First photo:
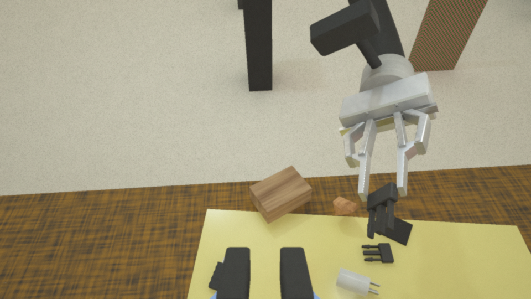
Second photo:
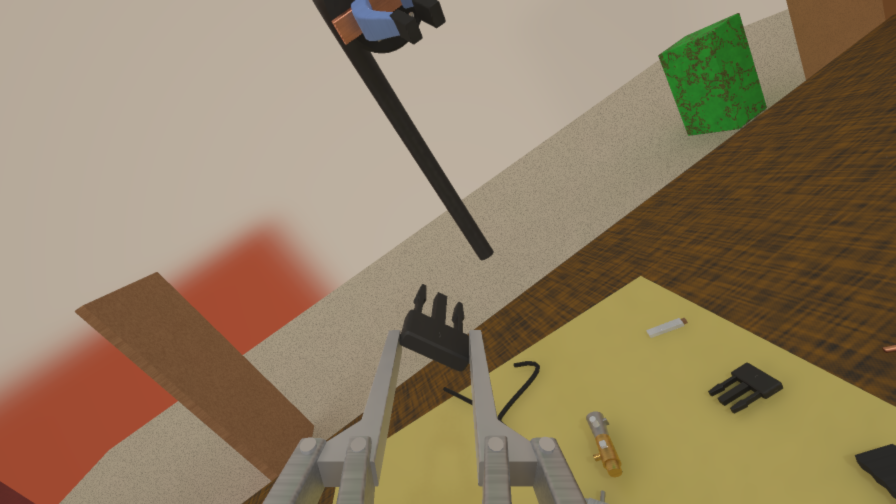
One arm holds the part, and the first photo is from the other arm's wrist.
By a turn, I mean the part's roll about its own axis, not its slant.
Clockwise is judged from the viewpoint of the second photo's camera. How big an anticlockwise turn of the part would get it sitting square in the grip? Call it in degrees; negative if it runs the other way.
29
